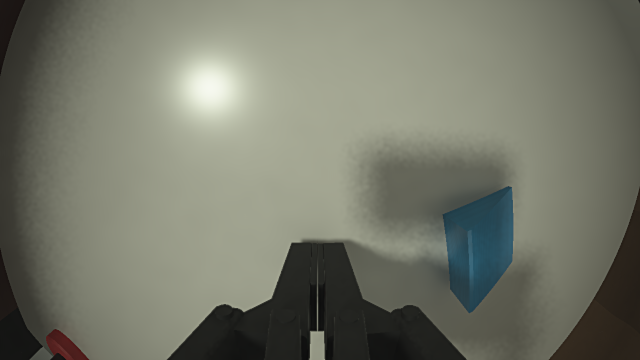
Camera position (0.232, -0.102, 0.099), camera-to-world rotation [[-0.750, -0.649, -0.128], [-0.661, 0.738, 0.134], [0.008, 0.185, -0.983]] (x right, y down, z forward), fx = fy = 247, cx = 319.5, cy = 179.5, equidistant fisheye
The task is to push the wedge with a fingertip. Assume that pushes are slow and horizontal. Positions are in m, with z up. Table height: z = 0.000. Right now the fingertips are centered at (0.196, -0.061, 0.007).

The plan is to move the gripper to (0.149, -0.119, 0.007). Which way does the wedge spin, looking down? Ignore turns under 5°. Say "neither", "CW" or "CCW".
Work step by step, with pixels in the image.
The push goes from (317, 265) to (474, 231).
In the image, it goes mostly right.
The center of mass is at (481, 250).
The push's line passes above the center of mass.
Pushing right, above the center of mass, turns it clockwise.
Answer: CW

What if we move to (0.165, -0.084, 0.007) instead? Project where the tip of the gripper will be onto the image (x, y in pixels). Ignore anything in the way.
(404, 269)
